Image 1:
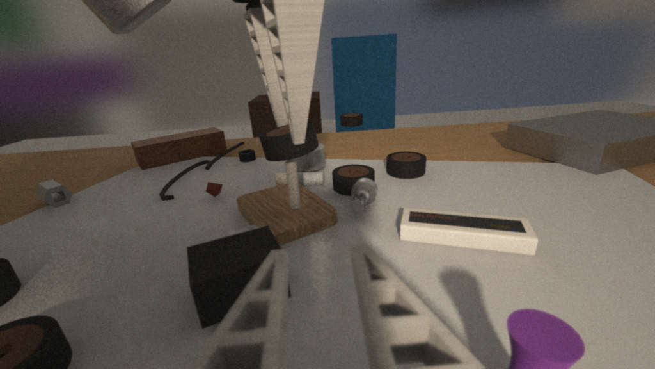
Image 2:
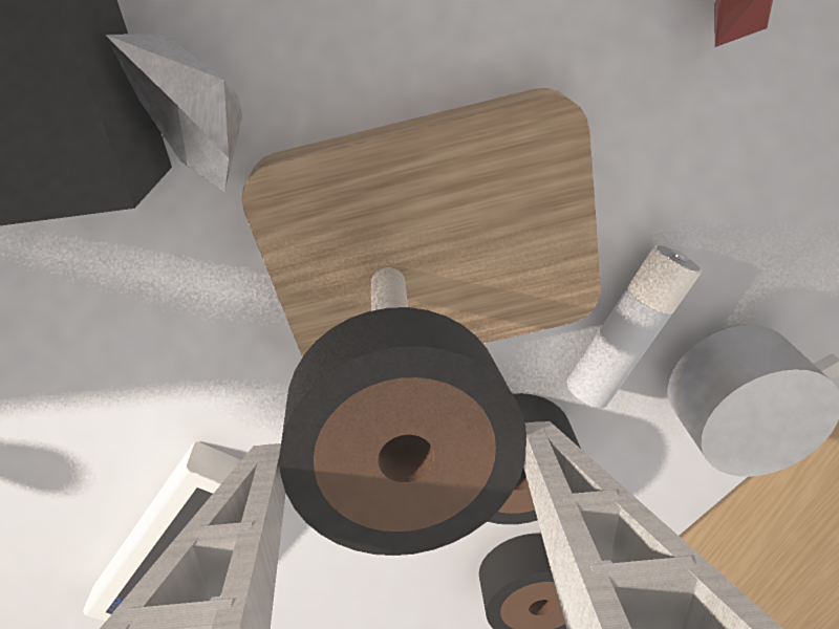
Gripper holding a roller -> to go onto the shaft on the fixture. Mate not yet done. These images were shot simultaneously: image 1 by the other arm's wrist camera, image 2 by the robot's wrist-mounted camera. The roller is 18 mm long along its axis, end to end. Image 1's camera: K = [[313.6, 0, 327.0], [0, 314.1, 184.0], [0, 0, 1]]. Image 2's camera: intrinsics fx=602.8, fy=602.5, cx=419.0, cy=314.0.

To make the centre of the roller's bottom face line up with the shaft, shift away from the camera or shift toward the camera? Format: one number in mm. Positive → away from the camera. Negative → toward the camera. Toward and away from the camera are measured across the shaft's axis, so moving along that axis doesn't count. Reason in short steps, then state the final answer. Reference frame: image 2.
Image 2: leading end at (396, 405), shaft at (393, 374)
Image 1: leading end at (292, 151), shaft at (290, 161)
Let g be the gap along the axis, d the offset away from image 2's camera, and s the offset to the right in image 2
s ≈ 0.1 mm
In image 2 it looks 6.2 mm out along the axis: 0.6 g + 0.8 d = 6.2
In image 1 it looks 7.0 mm out along the axis: 0.95 g + 0.06 d + 0.3 s = 7.0
Solving: g = 7.2 mm, d = 2.4 mm
Final answer: -2.4
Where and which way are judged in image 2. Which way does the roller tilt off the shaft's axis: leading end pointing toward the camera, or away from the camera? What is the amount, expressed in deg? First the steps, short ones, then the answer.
If it were straight, the roller would be seen about 40° from end-on
It's seen about 31° from end-on
Its tail end leans 40 - 31 = 9° toward the camera, so its leading end points away from the camera
Final answer: 9° away
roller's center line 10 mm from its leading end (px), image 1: (289, 139)
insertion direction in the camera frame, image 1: [0.06, 0.92, 0.39]
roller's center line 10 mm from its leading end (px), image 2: (401, 433)
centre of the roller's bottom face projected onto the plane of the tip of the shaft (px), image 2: (394, 383)
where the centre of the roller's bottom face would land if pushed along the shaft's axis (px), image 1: (293, 160)
